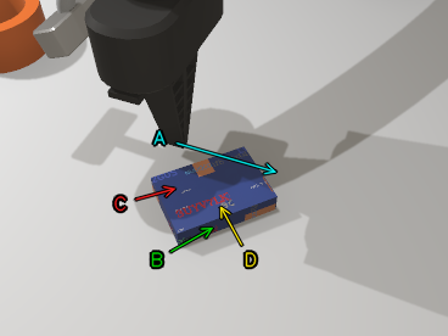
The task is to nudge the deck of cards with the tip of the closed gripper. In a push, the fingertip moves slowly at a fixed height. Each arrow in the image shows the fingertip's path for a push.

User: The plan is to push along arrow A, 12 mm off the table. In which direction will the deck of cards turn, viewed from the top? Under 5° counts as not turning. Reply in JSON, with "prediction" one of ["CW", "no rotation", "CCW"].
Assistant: {"prediction": "CW"}
